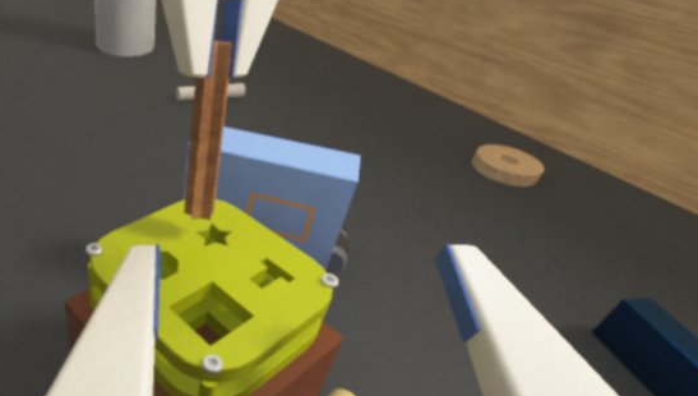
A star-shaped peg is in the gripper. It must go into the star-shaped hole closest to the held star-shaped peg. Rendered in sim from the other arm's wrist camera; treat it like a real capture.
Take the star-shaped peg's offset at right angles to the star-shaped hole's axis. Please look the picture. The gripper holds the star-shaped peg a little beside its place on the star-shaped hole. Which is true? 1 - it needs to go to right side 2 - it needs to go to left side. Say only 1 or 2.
1
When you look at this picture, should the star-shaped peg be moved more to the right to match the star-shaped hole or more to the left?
right
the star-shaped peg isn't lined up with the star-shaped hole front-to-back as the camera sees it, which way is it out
forward, toward the camera
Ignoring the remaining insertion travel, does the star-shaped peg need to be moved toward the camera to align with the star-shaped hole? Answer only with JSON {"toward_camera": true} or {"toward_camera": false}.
{"toward_camera": false}
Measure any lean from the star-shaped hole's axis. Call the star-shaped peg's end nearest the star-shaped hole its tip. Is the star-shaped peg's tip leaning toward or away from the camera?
It's leaning toward the camera.
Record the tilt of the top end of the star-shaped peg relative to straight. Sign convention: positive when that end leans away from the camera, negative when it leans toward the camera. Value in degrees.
16.3°
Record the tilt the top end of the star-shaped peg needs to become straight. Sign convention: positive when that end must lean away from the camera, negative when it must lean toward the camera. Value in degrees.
-16.3°
